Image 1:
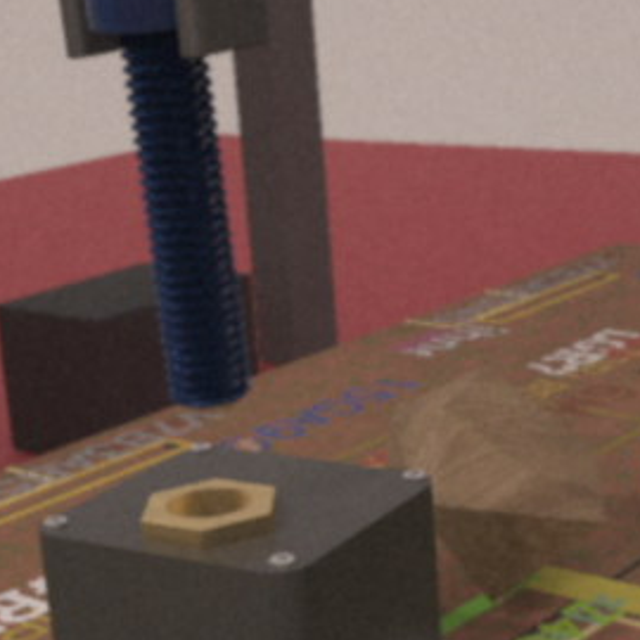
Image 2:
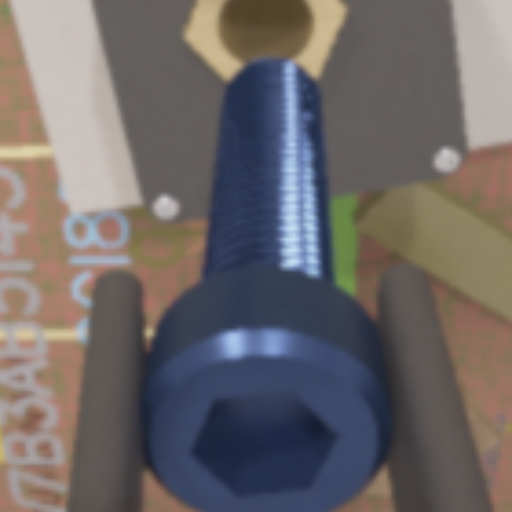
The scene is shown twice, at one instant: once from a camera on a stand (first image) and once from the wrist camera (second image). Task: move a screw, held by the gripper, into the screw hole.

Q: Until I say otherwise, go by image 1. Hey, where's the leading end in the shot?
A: (211, 393)
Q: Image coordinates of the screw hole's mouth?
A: (209, 502)
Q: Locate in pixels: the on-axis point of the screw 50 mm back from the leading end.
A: (183, 190)
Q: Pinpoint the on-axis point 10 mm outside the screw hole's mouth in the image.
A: (205, 463)
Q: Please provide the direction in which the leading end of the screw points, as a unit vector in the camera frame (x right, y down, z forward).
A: [0.10, 0.92, 0.37]
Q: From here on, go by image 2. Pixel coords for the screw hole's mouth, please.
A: (265, 25)
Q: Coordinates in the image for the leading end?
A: (272, 101)
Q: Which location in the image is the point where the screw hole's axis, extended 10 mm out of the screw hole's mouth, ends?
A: (267, 45)
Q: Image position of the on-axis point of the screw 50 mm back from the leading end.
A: (269, 223)
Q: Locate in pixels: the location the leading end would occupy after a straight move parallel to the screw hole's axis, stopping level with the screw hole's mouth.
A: (266, 43)
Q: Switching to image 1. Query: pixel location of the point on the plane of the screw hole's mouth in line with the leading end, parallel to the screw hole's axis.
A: (221, 497)
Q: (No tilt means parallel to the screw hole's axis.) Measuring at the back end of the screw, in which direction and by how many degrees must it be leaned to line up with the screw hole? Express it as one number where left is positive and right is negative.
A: -2°
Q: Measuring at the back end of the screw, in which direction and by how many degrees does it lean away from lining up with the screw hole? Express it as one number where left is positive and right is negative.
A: +2°
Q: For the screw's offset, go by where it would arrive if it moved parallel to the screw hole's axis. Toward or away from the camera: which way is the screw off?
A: Away from the camera
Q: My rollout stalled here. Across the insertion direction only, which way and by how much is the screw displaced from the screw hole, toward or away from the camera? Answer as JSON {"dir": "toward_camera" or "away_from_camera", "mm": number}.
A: {"dir": "away_from_camera", "mm": 3.0}
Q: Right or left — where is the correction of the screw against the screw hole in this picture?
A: Left
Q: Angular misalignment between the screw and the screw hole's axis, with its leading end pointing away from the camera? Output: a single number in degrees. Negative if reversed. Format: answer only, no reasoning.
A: 6
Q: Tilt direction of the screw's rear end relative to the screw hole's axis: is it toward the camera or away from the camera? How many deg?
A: toward, 6°
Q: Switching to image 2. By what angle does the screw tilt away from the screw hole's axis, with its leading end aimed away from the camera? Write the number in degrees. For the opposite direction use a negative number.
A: 6
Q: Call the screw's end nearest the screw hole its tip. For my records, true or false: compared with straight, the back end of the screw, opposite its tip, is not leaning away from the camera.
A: True
